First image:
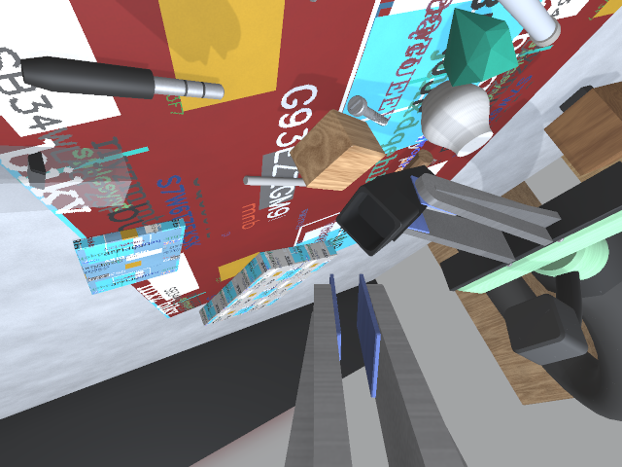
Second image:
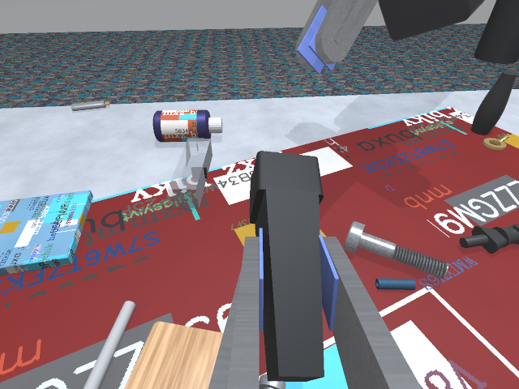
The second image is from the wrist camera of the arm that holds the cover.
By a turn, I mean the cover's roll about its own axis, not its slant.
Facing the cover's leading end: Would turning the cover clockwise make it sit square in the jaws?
yes
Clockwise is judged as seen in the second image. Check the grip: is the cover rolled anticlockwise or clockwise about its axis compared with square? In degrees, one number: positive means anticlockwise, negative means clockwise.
-9
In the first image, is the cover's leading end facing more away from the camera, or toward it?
toward
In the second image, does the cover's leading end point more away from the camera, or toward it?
away
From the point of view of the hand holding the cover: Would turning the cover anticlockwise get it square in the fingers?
yes
